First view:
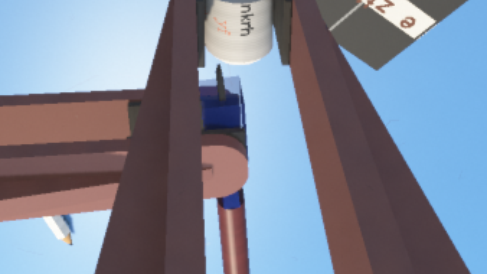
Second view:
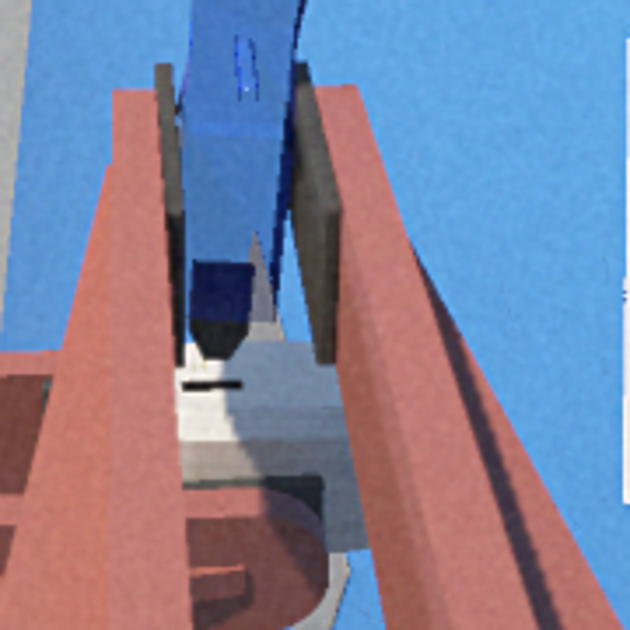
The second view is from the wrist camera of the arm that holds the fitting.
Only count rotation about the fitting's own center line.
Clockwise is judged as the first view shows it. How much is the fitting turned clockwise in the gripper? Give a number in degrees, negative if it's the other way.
-1
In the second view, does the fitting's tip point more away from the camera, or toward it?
away
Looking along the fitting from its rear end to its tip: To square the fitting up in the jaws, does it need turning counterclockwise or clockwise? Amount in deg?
counterclockwise, 1°
